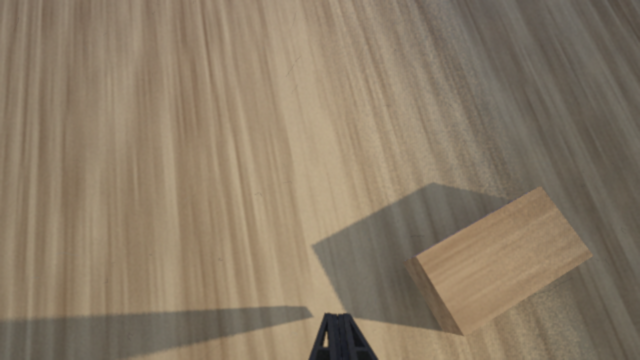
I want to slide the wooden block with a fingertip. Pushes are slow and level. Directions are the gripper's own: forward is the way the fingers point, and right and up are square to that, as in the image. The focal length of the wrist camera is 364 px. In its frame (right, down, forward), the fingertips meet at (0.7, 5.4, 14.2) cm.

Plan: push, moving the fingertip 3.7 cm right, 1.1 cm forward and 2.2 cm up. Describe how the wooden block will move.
It slides, and turns clockwise by about 10° (seen from above).
